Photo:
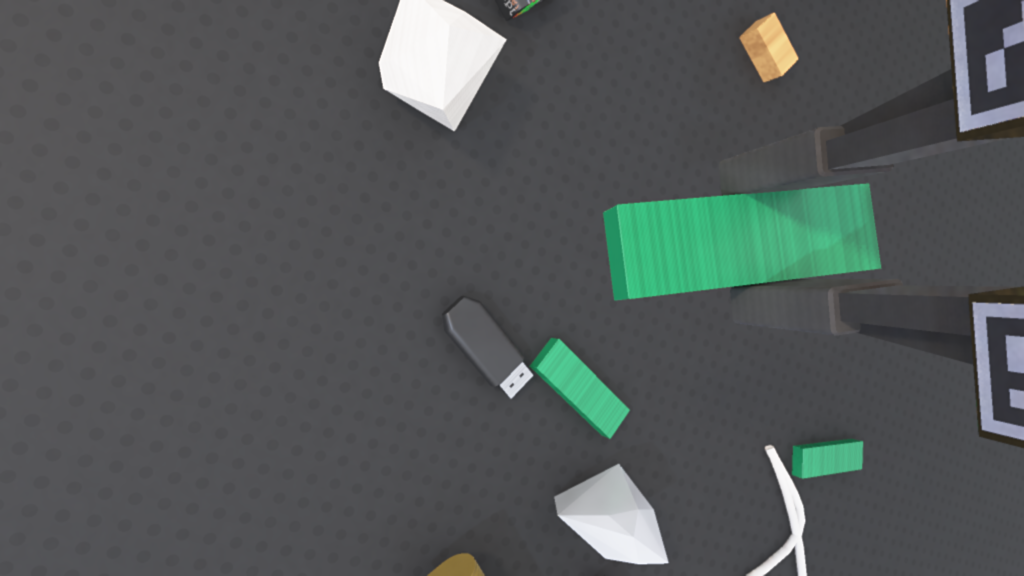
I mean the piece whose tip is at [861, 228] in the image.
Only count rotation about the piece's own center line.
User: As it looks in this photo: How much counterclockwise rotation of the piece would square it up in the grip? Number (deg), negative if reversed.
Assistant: -4.5
